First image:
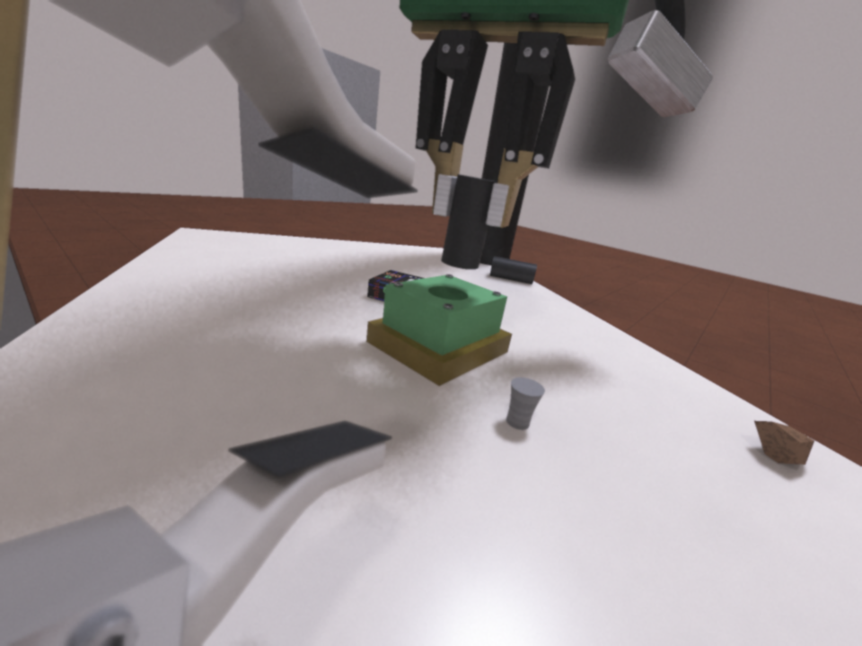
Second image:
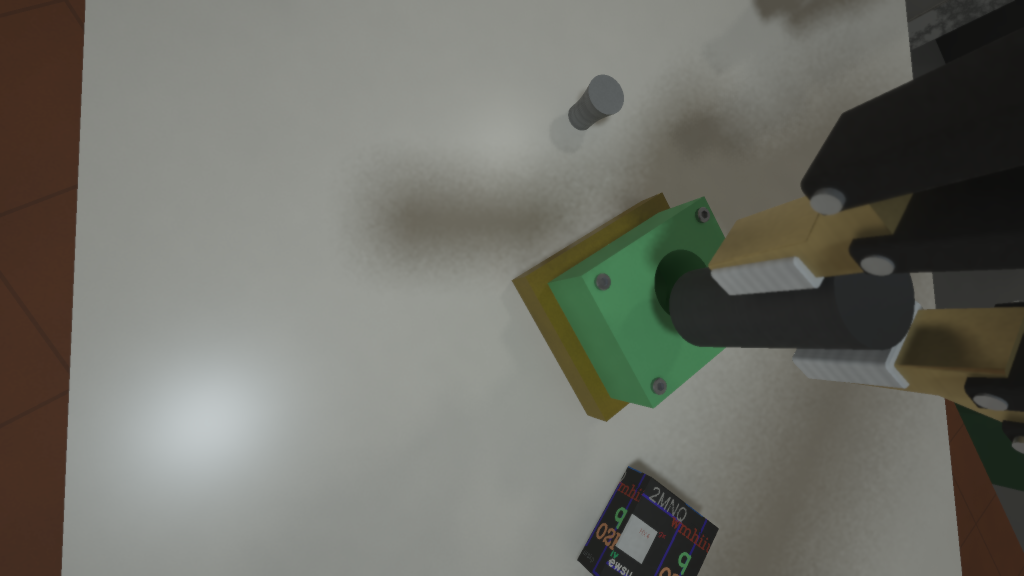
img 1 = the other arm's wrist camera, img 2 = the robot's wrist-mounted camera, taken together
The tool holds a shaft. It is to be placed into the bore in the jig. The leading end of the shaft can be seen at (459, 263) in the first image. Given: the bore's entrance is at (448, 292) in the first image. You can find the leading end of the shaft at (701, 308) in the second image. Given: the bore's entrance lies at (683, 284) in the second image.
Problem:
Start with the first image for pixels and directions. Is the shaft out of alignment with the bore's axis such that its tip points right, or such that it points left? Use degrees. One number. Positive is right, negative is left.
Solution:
-2

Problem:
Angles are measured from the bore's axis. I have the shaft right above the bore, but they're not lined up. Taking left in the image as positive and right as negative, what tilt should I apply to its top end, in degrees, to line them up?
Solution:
2°
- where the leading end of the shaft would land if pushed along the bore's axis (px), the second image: (666, 310)
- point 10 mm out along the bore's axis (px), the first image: (450, 277)
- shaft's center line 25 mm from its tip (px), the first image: (468, 224)
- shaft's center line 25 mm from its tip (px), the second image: (767, 301)
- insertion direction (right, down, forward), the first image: [-0.14, 0.91, 0.38]

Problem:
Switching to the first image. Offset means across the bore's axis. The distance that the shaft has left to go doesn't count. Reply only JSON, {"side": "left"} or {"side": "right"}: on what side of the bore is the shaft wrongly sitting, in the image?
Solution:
{"side": "right"}

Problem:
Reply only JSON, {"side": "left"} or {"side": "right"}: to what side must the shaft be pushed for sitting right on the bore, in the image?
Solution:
{"side": "left"}
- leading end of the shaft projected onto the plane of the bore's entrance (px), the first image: (455, 288)

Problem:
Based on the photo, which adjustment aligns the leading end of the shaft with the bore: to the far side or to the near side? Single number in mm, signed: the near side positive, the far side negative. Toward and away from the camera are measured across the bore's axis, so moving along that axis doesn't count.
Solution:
12

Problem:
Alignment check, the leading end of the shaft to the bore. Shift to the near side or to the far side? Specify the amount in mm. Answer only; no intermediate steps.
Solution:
12 mm to the near side
